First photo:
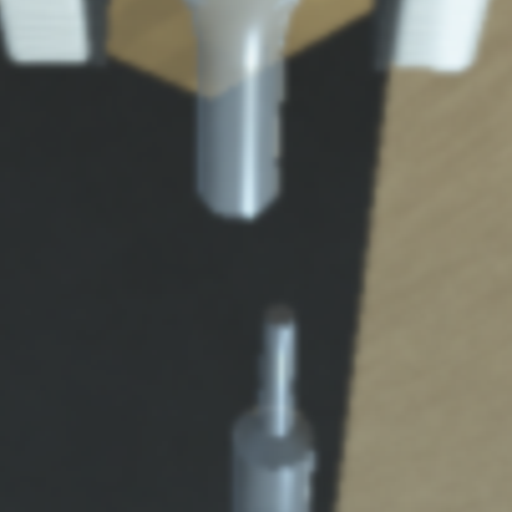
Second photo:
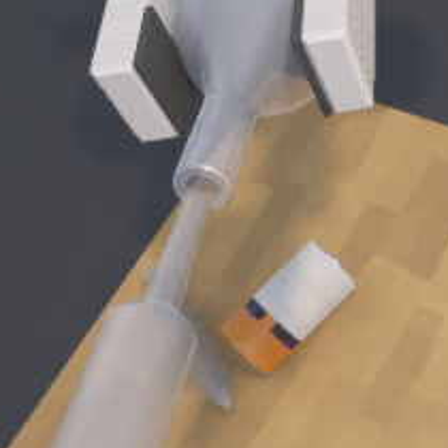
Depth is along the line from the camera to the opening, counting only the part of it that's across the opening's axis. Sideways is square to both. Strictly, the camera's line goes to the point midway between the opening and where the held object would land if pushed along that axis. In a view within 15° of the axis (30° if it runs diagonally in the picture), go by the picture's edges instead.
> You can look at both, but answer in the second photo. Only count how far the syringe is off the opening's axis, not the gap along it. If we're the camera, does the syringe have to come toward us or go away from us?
away from us
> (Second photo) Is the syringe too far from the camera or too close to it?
Too close to the camera, by 8.4 mm.
